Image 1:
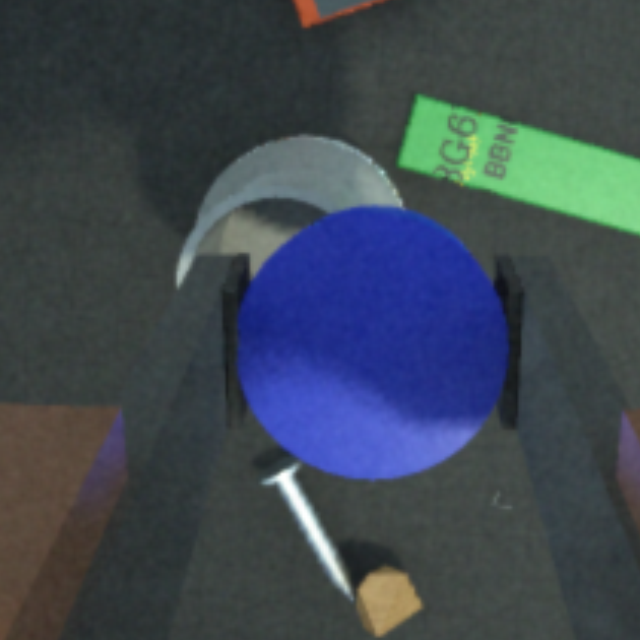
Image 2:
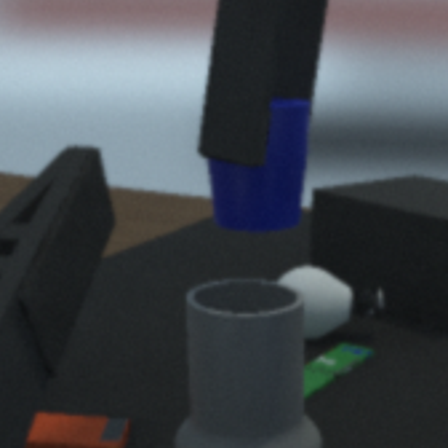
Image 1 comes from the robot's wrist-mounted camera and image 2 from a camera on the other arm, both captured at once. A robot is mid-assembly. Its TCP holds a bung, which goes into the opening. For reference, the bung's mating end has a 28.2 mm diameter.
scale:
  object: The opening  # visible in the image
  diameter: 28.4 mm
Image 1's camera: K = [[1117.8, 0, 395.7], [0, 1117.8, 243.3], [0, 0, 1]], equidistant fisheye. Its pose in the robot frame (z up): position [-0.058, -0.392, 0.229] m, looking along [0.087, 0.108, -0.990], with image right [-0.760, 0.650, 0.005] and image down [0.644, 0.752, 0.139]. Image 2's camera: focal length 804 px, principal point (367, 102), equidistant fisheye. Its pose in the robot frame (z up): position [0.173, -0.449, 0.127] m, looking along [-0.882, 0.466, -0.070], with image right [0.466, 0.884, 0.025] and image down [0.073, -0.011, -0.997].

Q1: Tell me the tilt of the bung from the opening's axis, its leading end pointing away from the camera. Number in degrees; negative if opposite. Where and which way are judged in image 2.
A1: 1
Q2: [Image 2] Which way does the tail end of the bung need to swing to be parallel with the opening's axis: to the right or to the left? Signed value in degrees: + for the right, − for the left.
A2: 1
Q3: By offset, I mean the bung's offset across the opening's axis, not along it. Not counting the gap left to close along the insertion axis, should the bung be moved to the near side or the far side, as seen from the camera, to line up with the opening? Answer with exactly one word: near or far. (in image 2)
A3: near
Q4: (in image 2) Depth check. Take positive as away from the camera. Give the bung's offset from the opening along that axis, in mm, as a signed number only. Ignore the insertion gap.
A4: +15.7
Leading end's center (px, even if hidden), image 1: (380, 294)
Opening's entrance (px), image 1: (278, 288)
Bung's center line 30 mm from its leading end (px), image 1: (372, 342)
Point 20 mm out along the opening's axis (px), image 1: (263, 314)
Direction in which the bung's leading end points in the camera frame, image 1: [0.01, -0.13, 0.99]
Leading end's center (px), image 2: (257, 221)
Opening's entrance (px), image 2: (245, 296)
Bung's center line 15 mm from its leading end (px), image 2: (257, 169)
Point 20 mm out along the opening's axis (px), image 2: (244, 224)
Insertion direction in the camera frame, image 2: [-0.02, 1.00, 0.07]
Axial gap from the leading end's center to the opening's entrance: 17.4 mm
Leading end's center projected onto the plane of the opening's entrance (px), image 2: (257, 280)
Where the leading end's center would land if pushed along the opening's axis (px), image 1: (381, 273)
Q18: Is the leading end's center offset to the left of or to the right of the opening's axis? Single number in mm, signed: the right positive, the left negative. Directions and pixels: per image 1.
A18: 15.9
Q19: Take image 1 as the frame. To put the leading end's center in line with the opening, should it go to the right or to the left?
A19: Left
